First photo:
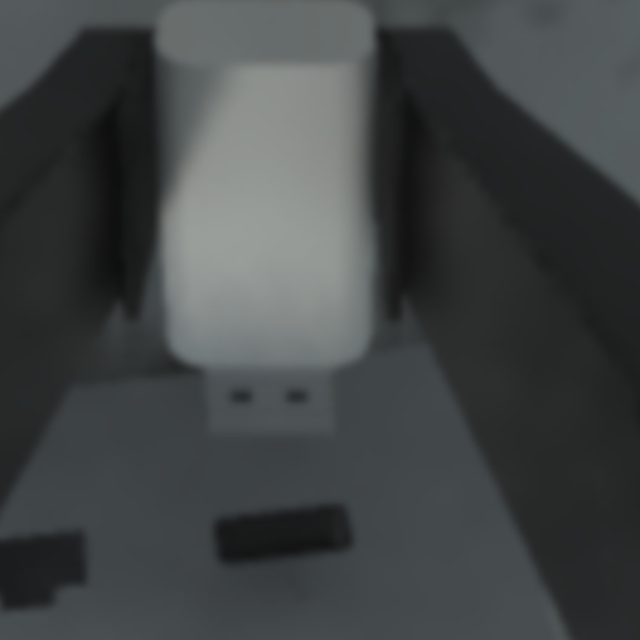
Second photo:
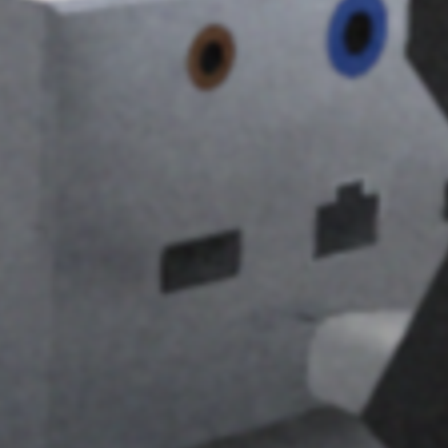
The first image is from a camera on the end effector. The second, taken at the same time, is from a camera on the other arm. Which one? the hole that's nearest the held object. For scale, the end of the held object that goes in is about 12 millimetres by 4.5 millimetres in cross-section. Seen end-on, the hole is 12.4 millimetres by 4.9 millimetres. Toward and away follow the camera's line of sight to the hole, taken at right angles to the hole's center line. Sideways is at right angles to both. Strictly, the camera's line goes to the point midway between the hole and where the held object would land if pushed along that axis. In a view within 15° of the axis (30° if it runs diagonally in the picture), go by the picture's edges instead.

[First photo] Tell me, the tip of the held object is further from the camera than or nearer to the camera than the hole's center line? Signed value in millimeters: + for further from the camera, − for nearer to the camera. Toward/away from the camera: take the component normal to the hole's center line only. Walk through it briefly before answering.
The first photo: leading end at (270, 418), hole at (282, 534)
The second photo: leading end at (283, 322), hole at (201, 261)
Let g be the gap along the axis, d the offset away from the first photo's camera, and s the offset to the right in the first photo
s ≈ -0.8 mm
In the first photo it looks 11.3 mm out along the axis: 0.62 g + 0.78 d = 11.3
In the second photo it looks 3.4 mm across the axis (down is positive): 0.95 d + 0.3 s = 3.4
Solving: g = 13.4 mm, d = 3.8 mm
Final answer: 3.8
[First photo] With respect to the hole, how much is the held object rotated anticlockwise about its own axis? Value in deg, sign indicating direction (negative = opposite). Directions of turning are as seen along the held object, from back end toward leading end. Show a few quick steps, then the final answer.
Across its leading end, its midline runs from (208, 418) to (331, 418)
Matched to the hole, that would run from (208, 425) to (331, 411)
So it's rolled about 8° clockwise
Final answer: -8
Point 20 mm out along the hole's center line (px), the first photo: (278, 401)
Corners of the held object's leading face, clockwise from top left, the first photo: (209, 401), (331, 401), (332, 435), (207, 435)
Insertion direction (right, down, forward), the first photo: [0.02, 0.79, 0.62]
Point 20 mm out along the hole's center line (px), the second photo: (326, 306)
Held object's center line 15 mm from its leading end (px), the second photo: (381, 360)
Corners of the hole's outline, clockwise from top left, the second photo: (165, 250), (238, 233), (236, 271), (163, 289)
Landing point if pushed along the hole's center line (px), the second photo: (202, 290)
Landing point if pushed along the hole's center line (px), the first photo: (273, 505)
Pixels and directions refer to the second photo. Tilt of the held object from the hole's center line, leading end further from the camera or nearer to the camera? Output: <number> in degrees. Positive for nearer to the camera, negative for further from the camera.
-1
